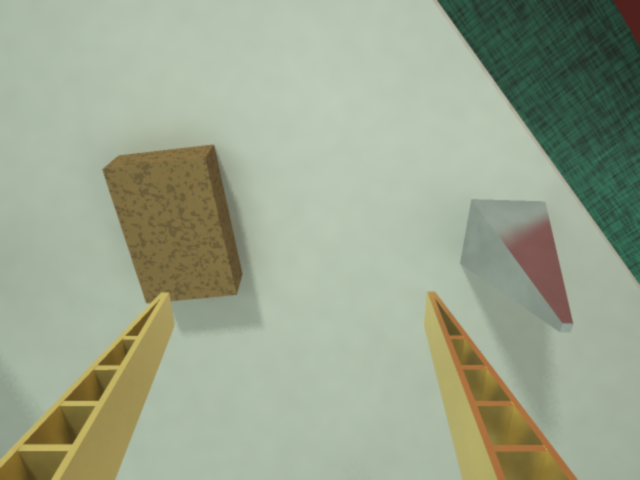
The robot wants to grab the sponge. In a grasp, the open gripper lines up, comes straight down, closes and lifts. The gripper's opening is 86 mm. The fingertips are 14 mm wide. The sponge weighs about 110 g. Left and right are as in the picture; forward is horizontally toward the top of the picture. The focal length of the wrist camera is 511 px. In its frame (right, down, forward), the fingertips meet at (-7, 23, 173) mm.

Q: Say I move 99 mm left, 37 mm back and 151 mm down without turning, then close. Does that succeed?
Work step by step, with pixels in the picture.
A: Open fingertips: (88, 220) and (223, 219)
Their height above the table: 8 mm
Way in: a finger hits the sponge at (218, 242).
Answer: No.

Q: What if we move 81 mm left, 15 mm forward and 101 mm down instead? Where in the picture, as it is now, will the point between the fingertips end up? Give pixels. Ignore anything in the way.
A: (145, 168)

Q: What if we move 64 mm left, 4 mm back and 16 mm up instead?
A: (91, 348)
